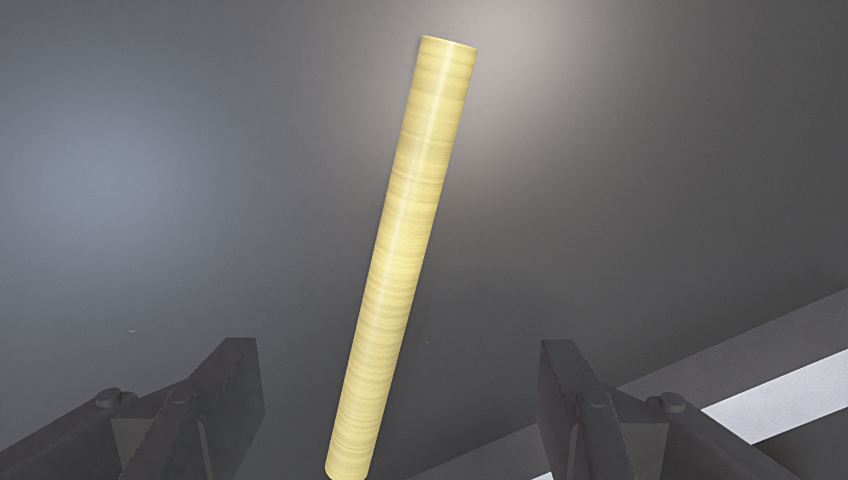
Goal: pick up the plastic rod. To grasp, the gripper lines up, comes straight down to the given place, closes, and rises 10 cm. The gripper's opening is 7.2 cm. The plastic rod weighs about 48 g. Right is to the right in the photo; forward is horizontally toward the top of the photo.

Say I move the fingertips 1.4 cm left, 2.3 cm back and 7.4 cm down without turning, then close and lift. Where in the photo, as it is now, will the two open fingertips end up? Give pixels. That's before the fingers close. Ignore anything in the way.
(290, 322) and (467, 322)

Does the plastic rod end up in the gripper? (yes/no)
yes
